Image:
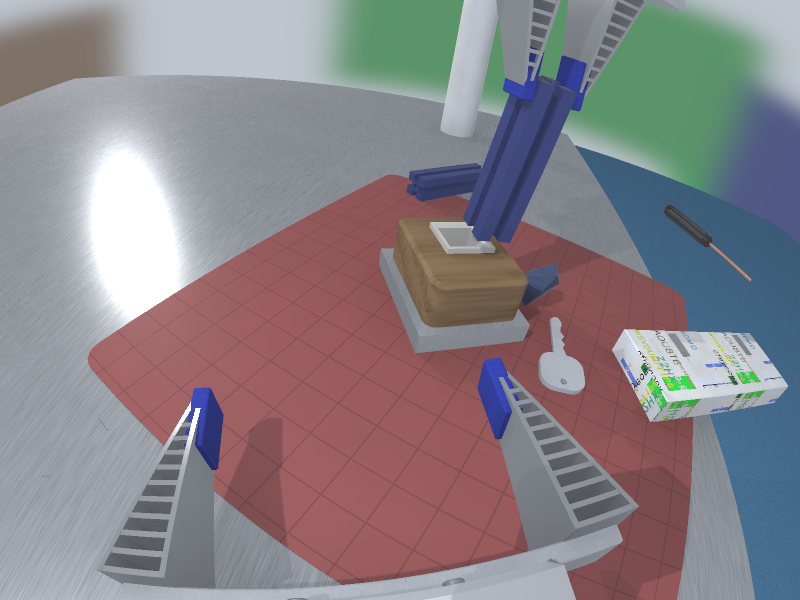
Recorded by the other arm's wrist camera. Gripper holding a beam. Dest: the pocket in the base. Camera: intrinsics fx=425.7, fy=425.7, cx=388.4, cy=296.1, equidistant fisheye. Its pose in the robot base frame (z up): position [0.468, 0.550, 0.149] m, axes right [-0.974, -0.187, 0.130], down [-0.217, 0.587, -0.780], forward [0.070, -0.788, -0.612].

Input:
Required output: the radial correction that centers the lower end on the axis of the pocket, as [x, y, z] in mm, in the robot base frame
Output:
[11.0, -7.3, 0.0]

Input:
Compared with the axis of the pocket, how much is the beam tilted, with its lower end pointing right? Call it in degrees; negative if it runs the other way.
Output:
-7

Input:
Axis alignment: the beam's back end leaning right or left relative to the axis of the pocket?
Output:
right
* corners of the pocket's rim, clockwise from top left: (438, 225), (471, 225), (486, 244), (452, 244)

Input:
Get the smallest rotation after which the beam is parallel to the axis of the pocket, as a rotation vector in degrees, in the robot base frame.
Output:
[4, 6, 0]

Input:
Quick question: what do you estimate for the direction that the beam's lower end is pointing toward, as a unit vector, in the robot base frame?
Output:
[0.11, -0.06, -0.99]

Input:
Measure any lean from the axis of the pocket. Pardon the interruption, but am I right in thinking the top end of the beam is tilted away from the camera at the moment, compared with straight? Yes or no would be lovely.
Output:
No

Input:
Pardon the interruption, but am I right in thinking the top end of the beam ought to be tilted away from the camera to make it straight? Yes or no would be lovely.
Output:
Yes
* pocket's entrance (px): (462, 234)

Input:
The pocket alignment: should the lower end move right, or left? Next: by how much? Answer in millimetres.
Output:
11.7 mm left
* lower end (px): (486, 230)

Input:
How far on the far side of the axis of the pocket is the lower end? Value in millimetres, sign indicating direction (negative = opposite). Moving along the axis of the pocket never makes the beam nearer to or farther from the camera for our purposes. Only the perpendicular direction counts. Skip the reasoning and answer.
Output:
-6.2

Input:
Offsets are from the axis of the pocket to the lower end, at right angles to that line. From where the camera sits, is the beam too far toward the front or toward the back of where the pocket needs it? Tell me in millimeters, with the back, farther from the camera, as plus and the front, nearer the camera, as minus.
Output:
-6.2 mm
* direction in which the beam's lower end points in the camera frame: [-0.22, 0.71, 0.66]

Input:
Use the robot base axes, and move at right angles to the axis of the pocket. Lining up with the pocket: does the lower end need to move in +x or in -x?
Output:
+x
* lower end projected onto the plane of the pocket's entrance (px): (481, 245)
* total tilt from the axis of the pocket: 7 degrees
